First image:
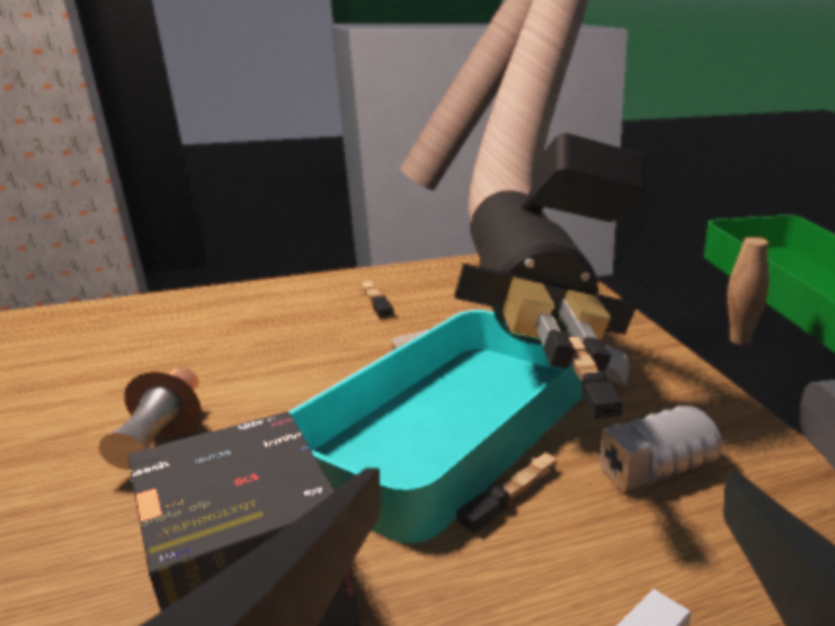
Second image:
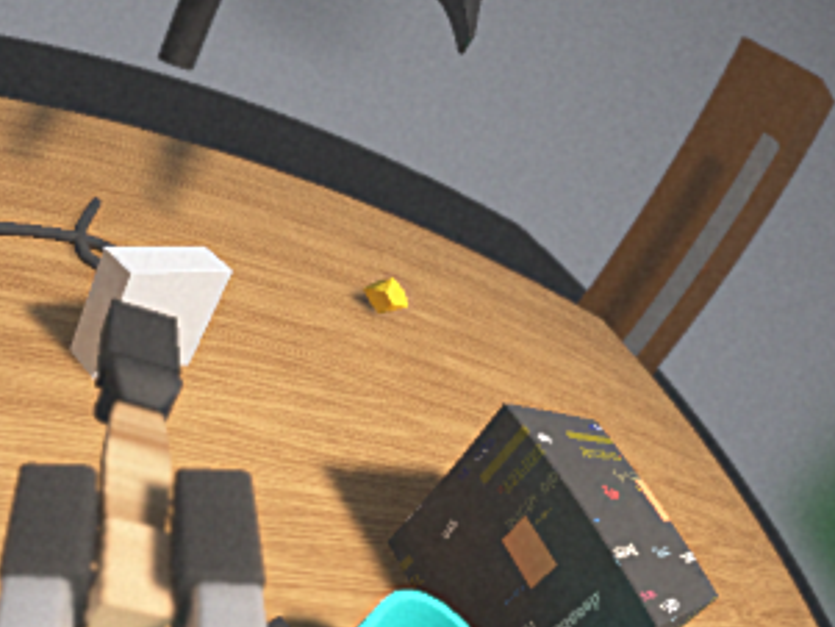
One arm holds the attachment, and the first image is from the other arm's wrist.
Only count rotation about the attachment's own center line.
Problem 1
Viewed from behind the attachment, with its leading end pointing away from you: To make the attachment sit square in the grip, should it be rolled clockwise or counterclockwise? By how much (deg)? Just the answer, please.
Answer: counterclockwise, 17°
